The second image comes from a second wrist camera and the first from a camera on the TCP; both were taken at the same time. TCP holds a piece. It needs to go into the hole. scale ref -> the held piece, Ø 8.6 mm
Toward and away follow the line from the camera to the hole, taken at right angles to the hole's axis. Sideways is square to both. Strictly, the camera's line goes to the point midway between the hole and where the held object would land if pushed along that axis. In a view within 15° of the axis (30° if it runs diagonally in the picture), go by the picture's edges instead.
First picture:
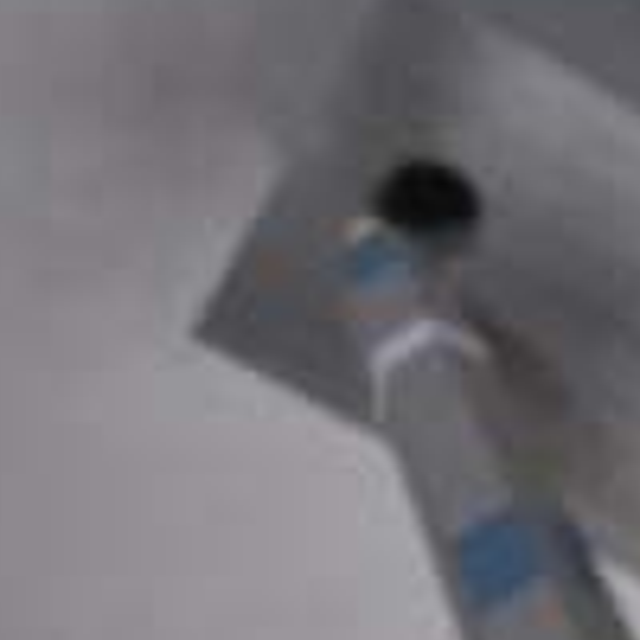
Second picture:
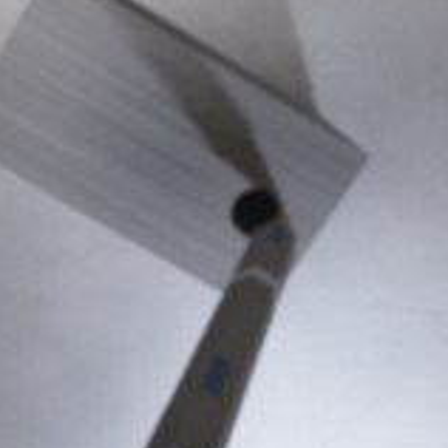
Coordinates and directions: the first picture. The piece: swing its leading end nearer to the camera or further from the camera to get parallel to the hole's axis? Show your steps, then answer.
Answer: Leading end at (359, 217)
50 mm back along its center line: (440, 400)
If it were straight, that would be at (237, 422)
The difference has a component of 102.1 px nearer to the camera
At about 13.69 px/mm, that's 102.1 / 13.69 = 7.5 mm
Its tail end leans asin(7.5 / 50) = 9° that way, so its leading end points further from the camera
So: Nearer
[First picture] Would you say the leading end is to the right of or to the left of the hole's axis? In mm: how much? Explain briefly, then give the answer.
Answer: Leading end at (359, 217), hole at (427, 215)
Gap along the axis ≈ 1.4 mm
Pushed straight in, it lands at (362, 212)
Its miss has a component of 58.4 px to the left
Scale that way ≈ 11.39 px/mm
Offset = 58.4 / 11.39 = 5.1 mm
So: Left, 5.1 mm
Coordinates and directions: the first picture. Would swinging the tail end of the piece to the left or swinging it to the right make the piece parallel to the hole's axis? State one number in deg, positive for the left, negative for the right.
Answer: 13
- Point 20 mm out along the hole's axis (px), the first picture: (392, 284)
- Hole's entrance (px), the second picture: (256, 213)
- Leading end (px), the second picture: (286, 216)
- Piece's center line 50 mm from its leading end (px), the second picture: (249, 302)
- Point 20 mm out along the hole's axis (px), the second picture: (271, 241)
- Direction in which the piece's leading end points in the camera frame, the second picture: [0.27, -0.28, 0.92]
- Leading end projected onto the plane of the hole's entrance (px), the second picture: (285, 214)
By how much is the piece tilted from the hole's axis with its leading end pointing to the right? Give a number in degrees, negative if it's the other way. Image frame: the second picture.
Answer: 14
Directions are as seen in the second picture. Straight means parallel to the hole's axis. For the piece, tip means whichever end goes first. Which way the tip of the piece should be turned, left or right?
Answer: It should be turned to the left.
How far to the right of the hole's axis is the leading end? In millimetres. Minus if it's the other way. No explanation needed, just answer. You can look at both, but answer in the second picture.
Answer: 4.8
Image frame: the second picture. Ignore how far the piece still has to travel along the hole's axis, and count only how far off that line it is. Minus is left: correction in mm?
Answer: -4.8 mm
